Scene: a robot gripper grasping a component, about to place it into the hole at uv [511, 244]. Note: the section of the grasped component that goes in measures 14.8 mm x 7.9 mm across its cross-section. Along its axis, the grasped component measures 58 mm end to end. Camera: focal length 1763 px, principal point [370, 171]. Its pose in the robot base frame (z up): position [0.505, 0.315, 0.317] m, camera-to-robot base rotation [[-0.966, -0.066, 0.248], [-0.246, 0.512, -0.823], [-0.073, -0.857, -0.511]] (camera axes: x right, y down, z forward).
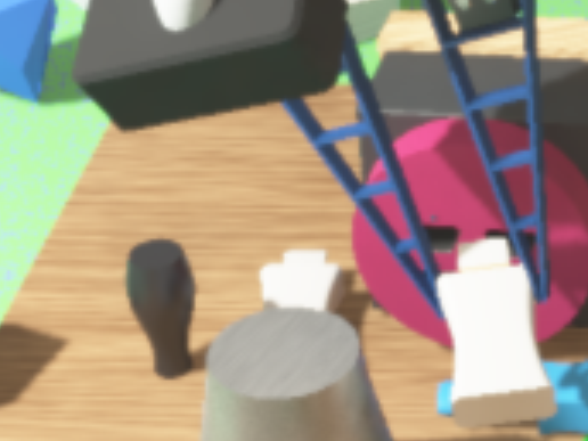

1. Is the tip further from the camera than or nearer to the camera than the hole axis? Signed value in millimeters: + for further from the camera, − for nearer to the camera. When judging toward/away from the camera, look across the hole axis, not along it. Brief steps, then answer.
Tip at [482, 249], hole at [511, 244]
Gap along the axis ≈ 28.8 mm
Pushed straight in, it lands at [500, 198]
Its miss has a component of 39.6 px nearer to the camera
Scale that way ≈ 2.6 px/mm
Offset = 39.6 / 2.6 = 15.2 mm
Answer: -15.2
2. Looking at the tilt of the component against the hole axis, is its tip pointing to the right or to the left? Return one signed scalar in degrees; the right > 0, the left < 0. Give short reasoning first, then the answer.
Tip at [482, 249]
50 mm back along its center line: [500, 383]
If it were straight, that would be at [448, 347]
The difference has a component of 61.7 px to the right
At about 3.59 px/mm, that's 61.7 / 3.59 = 17.2 mm
Its back end leans asin(17.2 / 50) = 20° that way, so its tip points to the left
Answer: -20
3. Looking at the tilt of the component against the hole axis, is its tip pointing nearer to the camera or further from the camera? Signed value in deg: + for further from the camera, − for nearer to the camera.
-11
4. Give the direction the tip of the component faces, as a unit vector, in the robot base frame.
[0.27, -0.92, 0.28]
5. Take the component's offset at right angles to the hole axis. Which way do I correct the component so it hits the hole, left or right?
right
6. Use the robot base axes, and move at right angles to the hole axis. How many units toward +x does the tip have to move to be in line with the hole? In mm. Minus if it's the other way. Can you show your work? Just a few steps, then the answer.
Move to the right ≈ 7.8 mm, along [-0.95, 0.00, -0.30]
Move further from the camera ≈ 15.2 mm, along [0.30, 0.00, -0.95]
x: 7.8 × -0.95 + 15.2 × 0.3 = -2.8 mm
Answer: -2.8
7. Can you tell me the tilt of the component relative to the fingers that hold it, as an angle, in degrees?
118
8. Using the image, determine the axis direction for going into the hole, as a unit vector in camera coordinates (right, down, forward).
[0.25, -0.51, 0.82]
